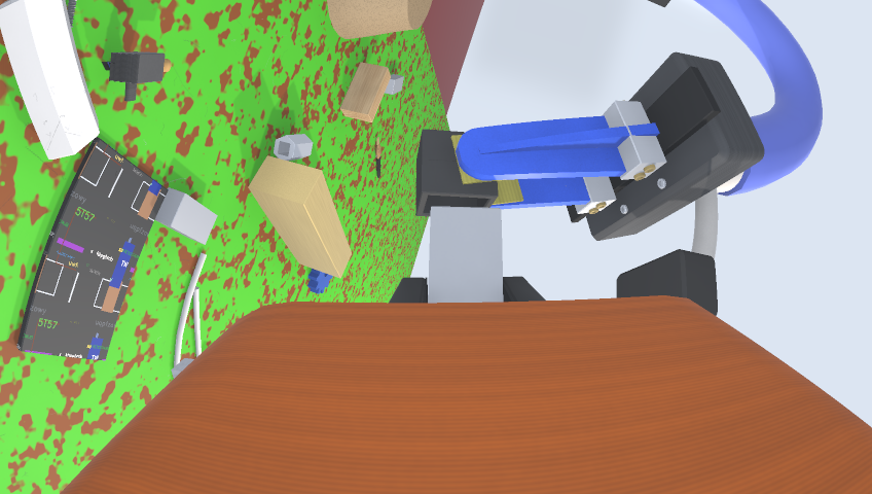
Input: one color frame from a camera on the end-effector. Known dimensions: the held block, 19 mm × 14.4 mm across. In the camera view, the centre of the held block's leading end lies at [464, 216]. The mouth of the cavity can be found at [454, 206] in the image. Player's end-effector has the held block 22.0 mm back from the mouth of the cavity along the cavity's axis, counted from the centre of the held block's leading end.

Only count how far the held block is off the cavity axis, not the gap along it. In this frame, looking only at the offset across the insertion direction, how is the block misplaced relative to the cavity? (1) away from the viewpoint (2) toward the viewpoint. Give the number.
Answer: 2
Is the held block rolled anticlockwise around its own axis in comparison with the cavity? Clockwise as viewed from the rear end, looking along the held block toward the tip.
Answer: Yes
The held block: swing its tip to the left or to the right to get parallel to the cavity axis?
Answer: Left
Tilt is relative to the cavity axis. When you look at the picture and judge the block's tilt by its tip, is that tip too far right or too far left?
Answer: The tip is too far right.
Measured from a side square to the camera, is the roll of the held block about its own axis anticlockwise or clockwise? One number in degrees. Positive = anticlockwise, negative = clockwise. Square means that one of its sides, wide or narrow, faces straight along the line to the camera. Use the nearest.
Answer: -4
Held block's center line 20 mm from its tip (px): [464, 285]
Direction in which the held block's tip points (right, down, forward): [0.02, -0.96, 0.28]
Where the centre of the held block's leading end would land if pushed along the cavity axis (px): [462, 149]
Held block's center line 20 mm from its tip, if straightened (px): [466, 285]
